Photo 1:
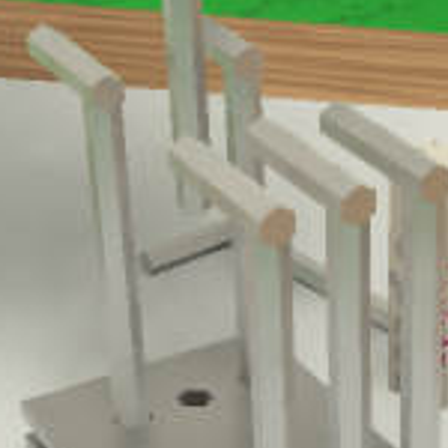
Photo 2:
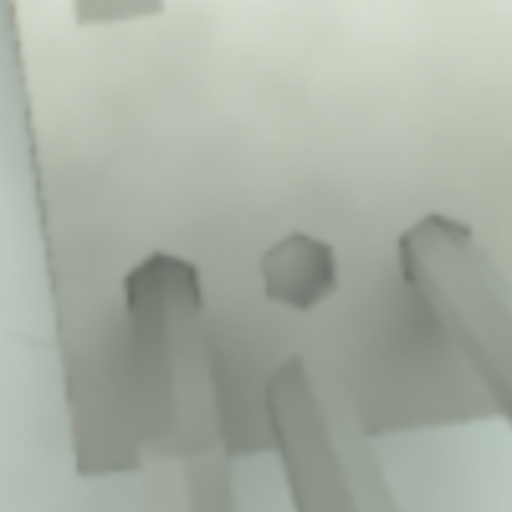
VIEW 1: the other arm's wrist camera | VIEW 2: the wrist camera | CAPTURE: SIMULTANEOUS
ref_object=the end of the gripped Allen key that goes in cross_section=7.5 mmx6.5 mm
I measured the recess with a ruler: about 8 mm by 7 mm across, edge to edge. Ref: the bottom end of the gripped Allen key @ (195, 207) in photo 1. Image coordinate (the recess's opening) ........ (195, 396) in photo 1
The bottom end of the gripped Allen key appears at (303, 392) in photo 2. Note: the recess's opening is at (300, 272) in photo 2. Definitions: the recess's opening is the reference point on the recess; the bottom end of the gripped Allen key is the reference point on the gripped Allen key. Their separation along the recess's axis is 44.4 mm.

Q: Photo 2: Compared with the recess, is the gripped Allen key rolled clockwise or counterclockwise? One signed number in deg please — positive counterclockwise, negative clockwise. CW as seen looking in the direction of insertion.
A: 0
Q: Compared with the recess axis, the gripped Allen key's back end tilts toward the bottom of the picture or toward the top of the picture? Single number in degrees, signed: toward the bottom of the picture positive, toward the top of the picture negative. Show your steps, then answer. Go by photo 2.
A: Leading end at (303, 392)
30 mm back along its center line: (337, 489)
If it were straight, that would be at (337, 489)
The difference has a component of 0.0 px toward the top of the picture
At about 12.91 px/mm, that's 0.0 / 12.91 = 0.0 mm
Its back end leans asin(0.0 / 30) = 0° that way
Final answer: 0
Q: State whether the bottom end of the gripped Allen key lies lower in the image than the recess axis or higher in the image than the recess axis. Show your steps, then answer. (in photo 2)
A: Leading end at (303, 392), recess at (300, 272)
Gap along the axis ≈ 44.4 mm
Pushed straight in, it lands at (268, 290)
Its miss has a component of 18.1 px toward the bottom of the picture
Scale that way ≈ 9.14 px/mm
Offset = 18.1 / 9.14 = 2.0 mm
Final answer: lower
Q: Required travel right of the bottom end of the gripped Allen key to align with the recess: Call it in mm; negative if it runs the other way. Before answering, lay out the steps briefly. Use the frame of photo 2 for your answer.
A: Leading end at (303, 392), recess at (300, 272)
Gap along the axis ≈ 44.4 mm
Pushed straight in, it lands at (268, 290)
Its miss has a component of 31.8 px left
Scale that way ≈ 9.25 px/mm
Offset = 31.8 / 9.25 = 3.4 mm
Final answer: 3.4
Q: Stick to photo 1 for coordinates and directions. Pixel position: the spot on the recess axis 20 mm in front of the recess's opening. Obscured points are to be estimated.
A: (189, 317)
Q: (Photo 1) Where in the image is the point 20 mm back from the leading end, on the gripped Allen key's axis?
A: (189, 116)
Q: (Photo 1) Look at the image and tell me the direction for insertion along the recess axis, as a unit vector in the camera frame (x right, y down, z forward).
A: [0.00, 0.86, 0.51]
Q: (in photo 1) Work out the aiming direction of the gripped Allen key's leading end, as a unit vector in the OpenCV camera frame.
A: [0.00, 0.86, 0.51]
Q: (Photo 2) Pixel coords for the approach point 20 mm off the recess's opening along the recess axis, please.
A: (317, 312)
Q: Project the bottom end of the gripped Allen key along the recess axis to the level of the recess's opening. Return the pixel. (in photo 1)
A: (207, 389)
